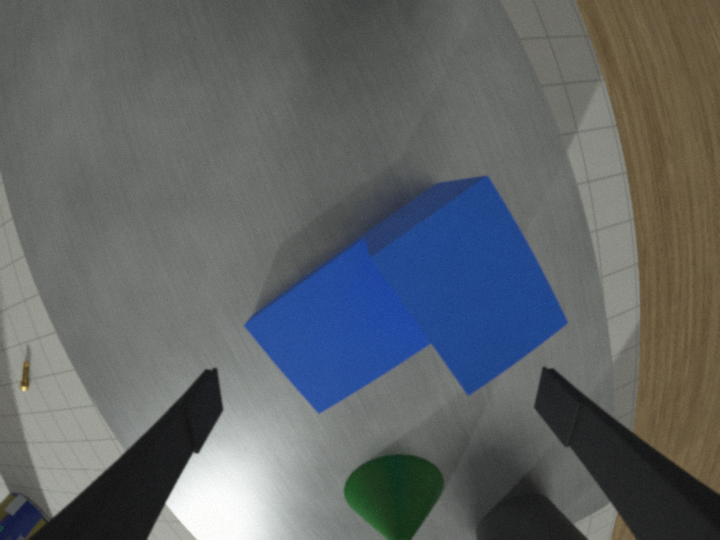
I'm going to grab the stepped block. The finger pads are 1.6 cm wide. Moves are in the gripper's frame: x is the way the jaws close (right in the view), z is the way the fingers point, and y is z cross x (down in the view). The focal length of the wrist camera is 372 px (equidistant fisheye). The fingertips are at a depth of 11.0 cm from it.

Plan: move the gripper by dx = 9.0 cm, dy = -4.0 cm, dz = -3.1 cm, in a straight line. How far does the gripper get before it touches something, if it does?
All the way
